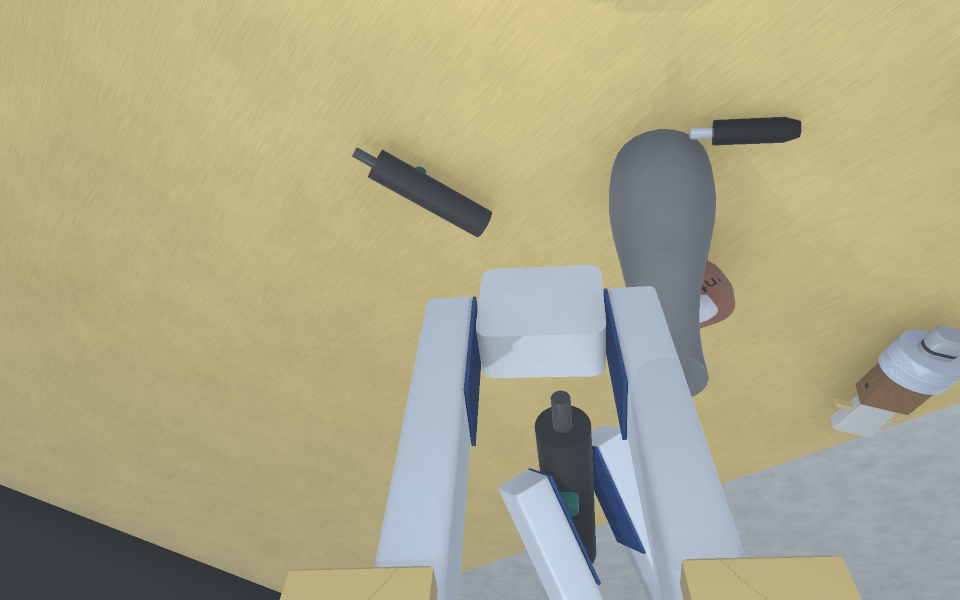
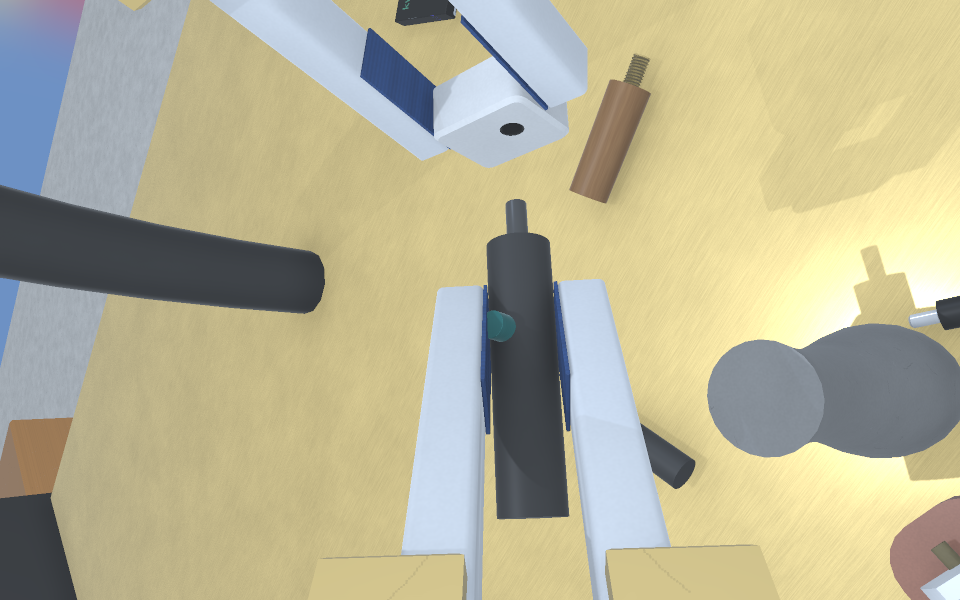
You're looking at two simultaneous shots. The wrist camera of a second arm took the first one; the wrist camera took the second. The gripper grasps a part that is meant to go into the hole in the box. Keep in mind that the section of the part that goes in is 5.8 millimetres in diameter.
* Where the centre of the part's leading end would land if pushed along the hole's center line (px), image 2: (512, 133)
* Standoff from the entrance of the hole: 21.8 mm
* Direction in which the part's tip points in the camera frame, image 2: [-0.03, -0.95, 0.32]
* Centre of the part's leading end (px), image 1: (560, 397)
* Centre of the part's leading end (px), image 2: (515, 203)
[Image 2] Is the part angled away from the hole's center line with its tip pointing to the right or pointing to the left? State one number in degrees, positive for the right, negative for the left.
0
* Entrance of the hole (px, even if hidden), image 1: (562, 347)
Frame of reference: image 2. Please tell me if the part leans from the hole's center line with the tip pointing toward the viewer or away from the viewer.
Away
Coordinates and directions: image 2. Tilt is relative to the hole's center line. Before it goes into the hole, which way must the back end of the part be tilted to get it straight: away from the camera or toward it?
The back end must be tilted 2° away from the camera.
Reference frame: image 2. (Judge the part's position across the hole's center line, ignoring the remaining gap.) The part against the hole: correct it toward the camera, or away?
toward the camera
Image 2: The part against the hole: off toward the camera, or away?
away
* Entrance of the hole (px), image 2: (512, 129)
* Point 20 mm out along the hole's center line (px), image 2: (515, 194)
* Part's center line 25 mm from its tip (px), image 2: (520, 289)
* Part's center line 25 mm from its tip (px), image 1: (564, 452)
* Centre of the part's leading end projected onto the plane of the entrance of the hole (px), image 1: (557, 343)
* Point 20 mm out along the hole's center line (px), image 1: (564, 397)
